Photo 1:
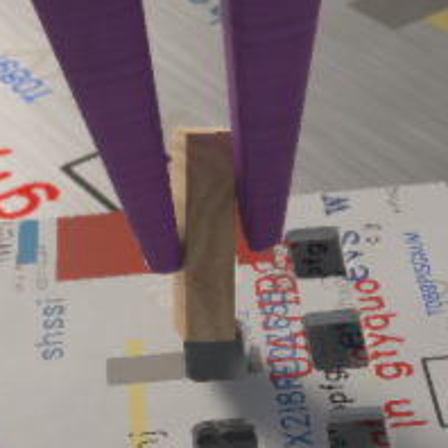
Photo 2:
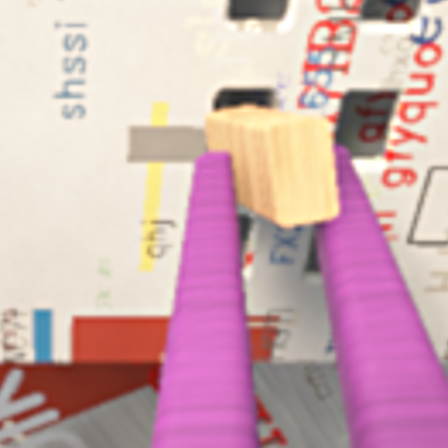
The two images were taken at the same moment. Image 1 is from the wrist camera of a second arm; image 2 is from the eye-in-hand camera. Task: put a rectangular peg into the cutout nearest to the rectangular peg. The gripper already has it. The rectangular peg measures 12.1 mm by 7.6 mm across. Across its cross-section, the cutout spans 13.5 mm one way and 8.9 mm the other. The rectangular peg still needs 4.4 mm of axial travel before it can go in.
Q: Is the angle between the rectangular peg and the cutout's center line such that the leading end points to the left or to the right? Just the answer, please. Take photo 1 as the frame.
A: Left
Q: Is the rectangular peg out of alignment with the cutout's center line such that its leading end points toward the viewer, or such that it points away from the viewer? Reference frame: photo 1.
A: Toward
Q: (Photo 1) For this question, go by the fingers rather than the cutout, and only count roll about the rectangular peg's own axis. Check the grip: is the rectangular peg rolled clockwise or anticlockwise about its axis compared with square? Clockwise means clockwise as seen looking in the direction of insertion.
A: Anticlockwise
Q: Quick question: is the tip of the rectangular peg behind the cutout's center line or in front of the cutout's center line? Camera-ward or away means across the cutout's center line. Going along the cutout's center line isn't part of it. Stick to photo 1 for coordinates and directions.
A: In front
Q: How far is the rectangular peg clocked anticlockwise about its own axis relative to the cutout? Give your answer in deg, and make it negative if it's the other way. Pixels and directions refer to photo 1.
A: 9
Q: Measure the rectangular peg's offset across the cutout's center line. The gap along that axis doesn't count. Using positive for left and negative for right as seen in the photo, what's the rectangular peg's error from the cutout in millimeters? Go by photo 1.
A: +2 mm
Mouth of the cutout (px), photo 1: x=216, y=350
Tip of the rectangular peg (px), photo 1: x=203, y=333
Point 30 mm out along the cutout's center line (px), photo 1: x=206, y=183
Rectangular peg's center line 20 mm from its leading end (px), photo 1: x=203, y=200
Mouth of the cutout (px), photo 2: x=242, y=129
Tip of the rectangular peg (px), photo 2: x=233, y=149
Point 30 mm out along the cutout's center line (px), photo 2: x=280, y=249
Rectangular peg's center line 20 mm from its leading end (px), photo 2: x=275, y=163
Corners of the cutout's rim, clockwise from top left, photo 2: x=218, y=89, x=277, y=90, x=265, y=166, x=208, y=165
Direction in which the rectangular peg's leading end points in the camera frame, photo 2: [-0.14, -0.18, 0.97]
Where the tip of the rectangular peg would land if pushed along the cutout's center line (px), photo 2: x=229, y=134
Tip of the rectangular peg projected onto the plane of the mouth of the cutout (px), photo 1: x=204, y=355
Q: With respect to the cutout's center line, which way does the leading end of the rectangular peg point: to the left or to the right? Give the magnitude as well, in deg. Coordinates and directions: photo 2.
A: 14 deg left
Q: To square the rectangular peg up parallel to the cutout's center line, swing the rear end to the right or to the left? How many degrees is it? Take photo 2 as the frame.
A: 14 deg left
